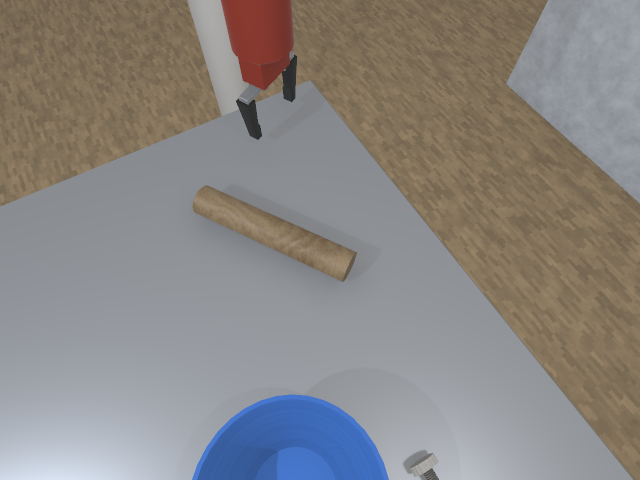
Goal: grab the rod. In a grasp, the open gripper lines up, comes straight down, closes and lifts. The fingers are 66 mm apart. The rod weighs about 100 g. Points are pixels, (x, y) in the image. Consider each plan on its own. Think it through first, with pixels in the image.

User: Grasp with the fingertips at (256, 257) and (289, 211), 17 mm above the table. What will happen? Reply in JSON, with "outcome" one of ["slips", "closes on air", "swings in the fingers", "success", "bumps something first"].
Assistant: Way in: clear.
The fingers overlap it by 18 mm from their tips.
Width at the pads: 34 mm
Once gripped, the pads press on it head-on.
Weight: about 100 g
Center of mass: (272, 231), 2 mm horizontally from the middle of where it's gripped
The pads can hold that.
Answer: {"outcome": "success"}

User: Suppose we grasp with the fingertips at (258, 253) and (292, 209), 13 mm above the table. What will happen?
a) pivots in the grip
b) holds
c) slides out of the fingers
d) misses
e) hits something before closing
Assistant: Way in: clear.
The fingers overlap it by 21 mm from their tips.
Width at the pads: 34 mm
Once gripped, the pads press on it head-on.
Weight: about 100 g
Center of mass: (272, 231), 1 mm horizontally from the middle of where it's gripped
The pads can hold that.
Answer: b

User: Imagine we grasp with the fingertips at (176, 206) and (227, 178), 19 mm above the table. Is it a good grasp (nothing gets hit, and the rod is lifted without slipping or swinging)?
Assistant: Way in: clear.
The fingers overlap it by 14 mm from their tips.
They meet a corner or a slope.
That's too steep for friction to hold.
Answer: No

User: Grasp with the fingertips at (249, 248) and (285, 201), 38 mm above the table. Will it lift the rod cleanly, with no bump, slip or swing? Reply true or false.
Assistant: Way in: clear.
Between the pads: nothing. They close 4 mm short of it.
Answer: false

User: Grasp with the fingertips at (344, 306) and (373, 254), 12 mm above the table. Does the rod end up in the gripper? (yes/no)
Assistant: Way in: clear.
Between the pads: nothing. They close 7 mm to the side of it.
Answer: no

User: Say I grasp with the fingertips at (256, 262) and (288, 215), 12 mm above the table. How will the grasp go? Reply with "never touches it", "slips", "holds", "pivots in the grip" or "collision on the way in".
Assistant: Way in: clear.
The fingers overlap it by 22 mm from their tips.
Width at the pads: 34 mm
Once gripped, the pads press on it head-on.
Weight: about 100 g
Center of mass: (272, 231), 3 mm horizontally from the middle of where it's gripped
The pads can hold that.
Answer: holds
